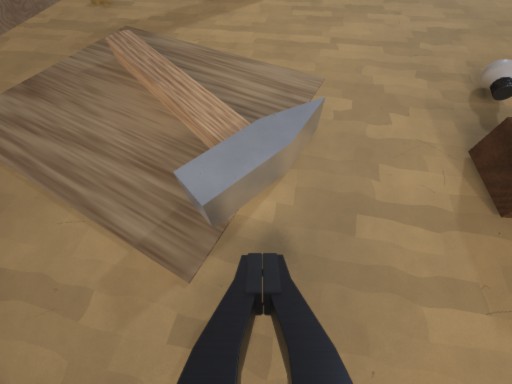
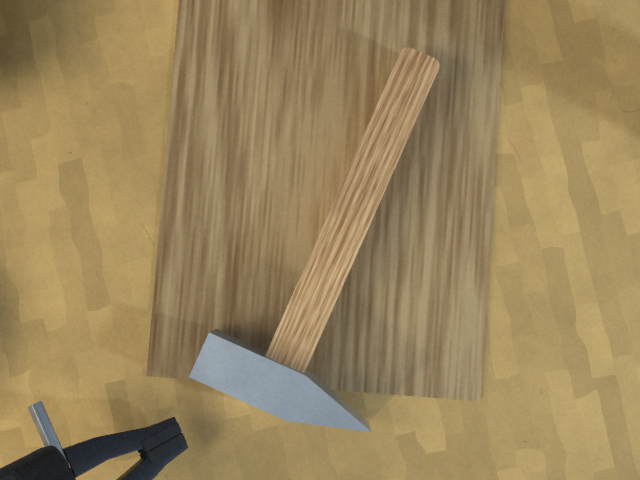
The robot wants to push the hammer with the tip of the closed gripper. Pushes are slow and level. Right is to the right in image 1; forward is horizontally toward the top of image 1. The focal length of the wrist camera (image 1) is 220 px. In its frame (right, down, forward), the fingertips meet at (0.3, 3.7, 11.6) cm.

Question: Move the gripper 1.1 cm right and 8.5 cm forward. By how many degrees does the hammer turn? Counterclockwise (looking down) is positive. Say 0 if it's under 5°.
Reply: 10

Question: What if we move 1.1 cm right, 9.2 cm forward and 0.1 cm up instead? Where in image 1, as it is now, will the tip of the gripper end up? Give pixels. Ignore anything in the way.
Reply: (274, 136)

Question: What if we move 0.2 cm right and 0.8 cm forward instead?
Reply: (265, 246)

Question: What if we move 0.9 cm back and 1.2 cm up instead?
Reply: (262, 275)
